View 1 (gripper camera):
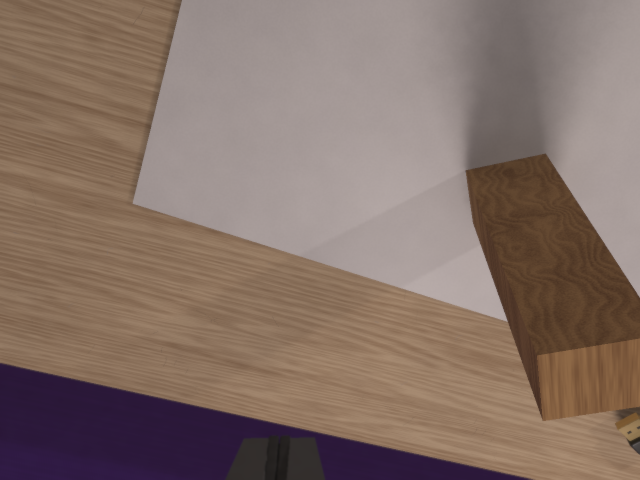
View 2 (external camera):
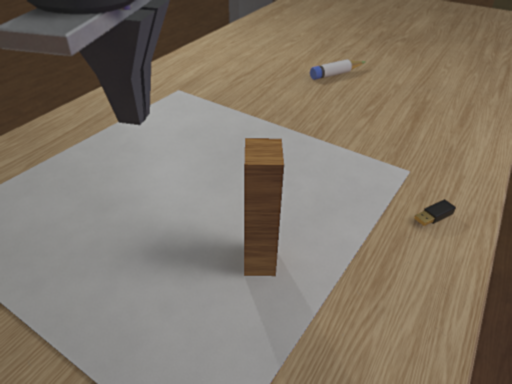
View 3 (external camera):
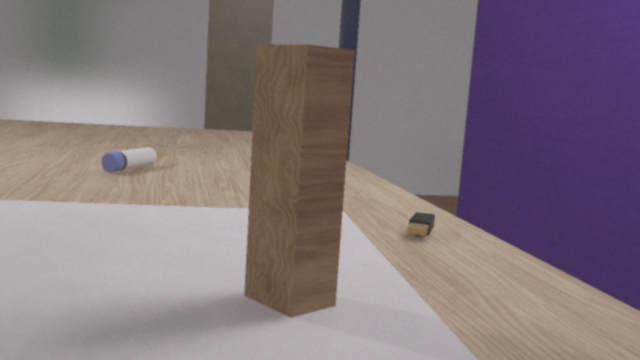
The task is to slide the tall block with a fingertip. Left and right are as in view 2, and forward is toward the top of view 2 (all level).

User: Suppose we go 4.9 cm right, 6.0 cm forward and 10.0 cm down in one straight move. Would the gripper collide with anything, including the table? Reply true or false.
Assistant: true
